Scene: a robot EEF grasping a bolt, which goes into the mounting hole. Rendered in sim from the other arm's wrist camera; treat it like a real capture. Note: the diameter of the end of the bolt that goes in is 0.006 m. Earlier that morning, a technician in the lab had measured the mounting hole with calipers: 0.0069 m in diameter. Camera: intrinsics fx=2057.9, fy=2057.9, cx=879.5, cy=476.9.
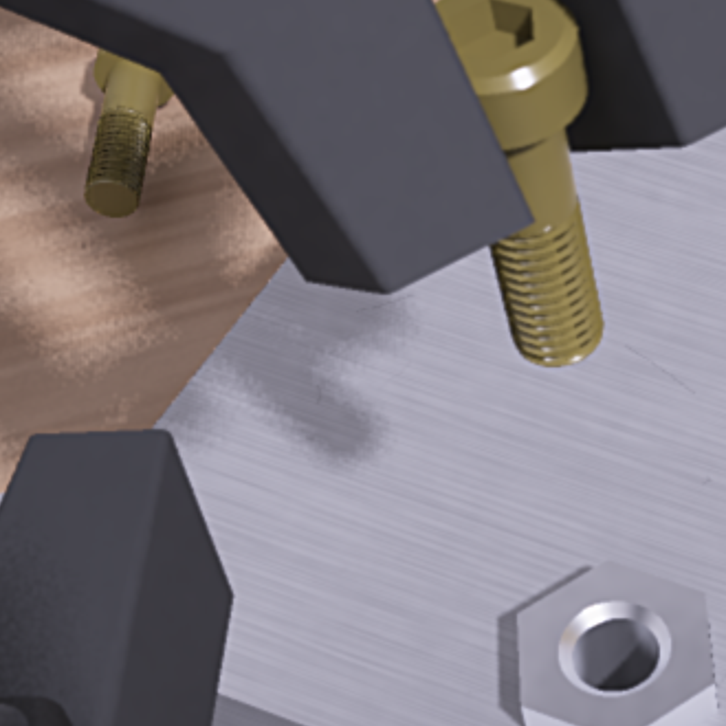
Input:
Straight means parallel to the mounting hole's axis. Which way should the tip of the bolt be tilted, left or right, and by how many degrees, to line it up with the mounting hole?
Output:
Left, 2 degrees
